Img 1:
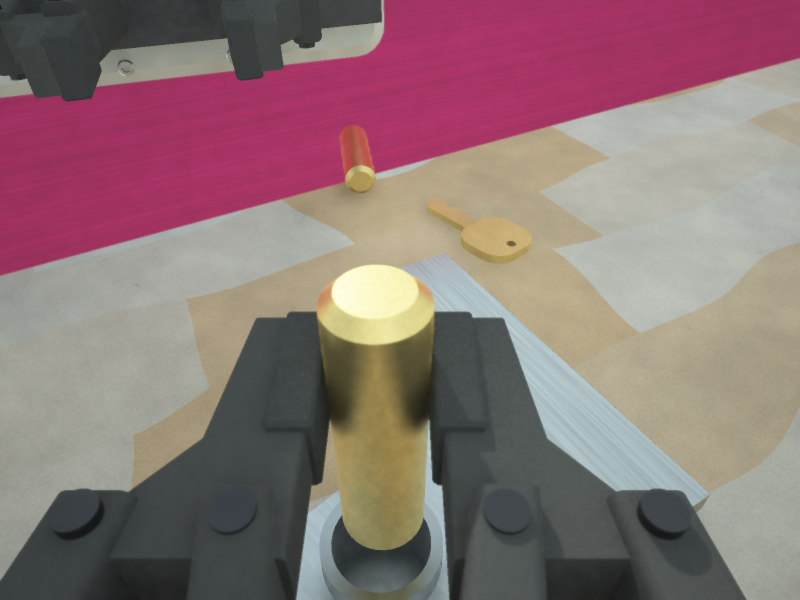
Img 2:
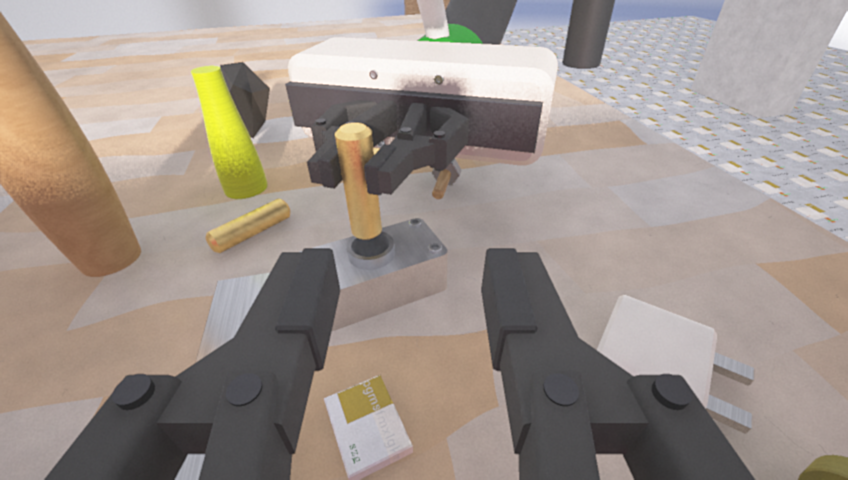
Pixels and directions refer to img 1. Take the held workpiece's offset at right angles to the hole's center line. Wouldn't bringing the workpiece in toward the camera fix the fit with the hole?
Yes
